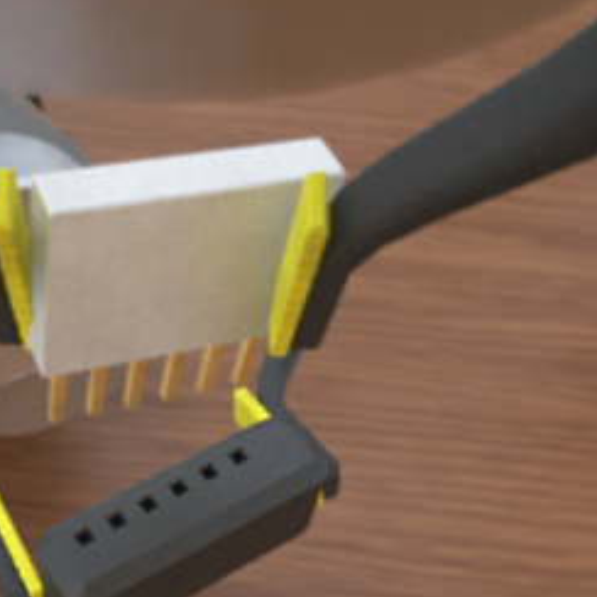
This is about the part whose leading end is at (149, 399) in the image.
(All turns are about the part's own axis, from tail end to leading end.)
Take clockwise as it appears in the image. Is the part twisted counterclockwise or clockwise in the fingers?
counterclockwise
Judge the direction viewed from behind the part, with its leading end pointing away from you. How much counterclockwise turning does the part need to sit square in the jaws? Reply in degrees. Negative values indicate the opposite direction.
-22
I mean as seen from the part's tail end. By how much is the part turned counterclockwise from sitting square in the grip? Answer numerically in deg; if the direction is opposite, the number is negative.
22
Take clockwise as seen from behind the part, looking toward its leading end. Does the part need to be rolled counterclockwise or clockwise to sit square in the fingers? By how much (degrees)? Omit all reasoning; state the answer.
clockwise, 22°
